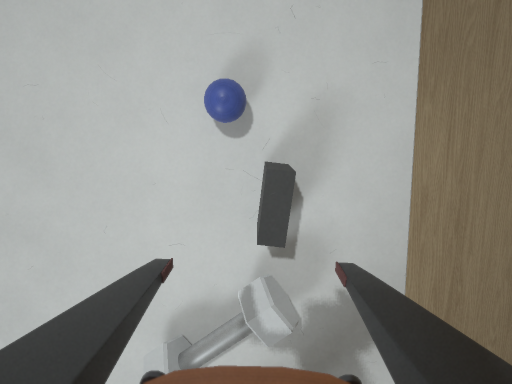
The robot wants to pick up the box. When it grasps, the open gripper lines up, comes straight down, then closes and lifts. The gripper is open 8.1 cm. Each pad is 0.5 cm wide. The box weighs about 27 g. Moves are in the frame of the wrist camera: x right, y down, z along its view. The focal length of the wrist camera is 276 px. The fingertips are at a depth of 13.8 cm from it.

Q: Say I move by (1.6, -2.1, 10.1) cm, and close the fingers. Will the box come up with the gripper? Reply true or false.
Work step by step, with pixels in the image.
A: Open fingertips: (226, 208) and (319, 210)
Their height above the table: 6.4 cm
Way in: clear.
Between the pads: nothing. They close 0.4 cm short of it.
Answer: false

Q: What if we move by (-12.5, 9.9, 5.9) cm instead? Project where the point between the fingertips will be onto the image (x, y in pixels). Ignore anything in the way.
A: (78, 382)

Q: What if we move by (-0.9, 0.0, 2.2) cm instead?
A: (238, 254)

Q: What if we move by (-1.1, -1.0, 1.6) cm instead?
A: (235, 238)

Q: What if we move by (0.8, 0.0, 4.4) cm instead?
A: (267, 246)

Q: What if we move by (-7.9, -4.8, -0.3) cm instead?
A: (92, 169)

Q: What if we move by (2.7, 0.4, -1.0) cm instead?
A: (313, 279)

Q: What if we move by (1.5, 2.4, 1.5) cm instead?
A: (280, 301)

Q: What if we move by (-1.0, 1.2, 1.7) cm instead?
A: (237, 277)
